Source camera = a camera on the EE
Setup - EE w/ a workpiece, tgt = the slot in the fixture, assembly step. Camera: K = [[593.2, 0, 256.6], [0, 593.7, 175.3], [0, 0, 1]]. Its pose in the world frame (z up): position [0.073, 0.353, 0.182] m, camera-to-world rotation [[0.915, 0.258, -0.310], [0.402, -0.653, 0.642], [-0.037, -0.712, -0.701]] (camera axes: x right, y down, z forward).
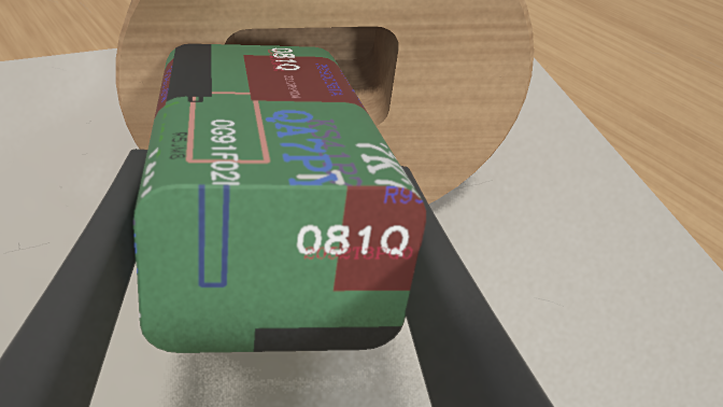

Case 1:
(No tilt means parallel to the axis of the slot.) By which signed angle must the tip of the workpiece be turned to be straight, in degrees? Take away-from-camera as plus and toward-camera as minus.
-16.2°

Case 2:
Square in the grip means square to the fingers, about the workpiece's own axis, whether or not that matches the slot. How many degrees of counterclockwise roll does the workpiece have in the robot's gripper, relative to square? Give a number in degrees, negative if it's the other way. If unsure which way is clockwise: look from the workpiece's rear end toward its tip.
+0.9

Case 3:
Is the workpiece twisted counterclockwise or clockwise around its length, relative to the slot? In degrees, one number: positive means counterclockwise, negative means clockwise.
-5.3

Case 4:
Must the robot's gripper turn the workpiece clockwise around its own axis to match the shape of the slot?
No

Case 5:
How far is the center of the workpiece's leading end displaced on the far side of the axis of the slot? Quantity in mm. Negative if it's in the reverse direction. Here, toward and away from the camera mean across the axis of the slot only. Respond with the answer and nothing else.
+3.2

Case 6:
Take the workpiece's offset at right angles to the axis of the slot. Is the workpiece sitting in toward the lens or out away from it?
out

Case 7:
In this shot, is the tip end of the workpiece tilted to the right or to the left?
It's tilted to the left.

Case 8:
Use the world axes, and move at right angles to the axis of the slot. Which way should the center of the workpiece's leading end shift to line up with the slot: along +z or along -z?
+z

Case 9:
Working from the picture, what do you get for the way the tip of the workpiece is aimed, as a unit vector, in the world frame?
[-0.46, 0.84, -0.28]

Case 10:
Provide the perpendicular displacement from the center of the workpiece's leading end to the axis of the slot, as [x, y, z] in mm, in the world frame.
[16.8, 6.9, 3.1]

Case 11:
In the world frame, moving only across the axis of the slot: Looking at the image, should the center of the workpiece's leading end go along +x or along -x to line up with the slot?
+x

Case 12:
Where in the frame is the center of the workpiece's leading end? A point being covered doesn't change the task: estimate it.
(250, 105)

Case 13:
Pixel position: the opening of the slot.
(309, 82)

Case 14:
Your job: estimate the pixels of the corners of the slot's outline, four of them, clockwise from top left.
(221, 29), (402, 25), (386, 129), (230, 131)

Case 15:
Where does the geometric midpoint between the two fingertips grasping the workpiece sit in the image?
(268, 184)

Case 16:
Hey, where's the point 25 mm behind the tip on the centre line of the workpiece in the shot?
(256, 139)

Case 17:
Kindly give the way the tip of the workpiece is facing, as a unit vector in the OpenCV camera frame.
[-0.07, -0.47, 0.88]

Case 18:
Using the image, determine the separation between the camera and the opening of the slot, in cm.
18.5 cm

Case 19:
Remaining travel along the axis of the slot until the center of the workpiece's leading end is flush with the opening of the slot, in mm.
6.8 mm

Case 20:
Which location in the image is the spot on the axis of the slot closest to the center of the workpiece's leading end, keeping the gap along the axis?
(310, 95)

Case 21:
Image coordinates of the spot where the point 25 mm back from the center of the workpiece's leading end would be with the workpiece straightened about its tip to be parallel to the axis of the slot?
(247, 161)

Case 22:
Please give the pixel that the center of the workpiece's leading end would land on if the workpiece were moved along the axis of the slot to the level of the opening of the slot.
(250, 91)
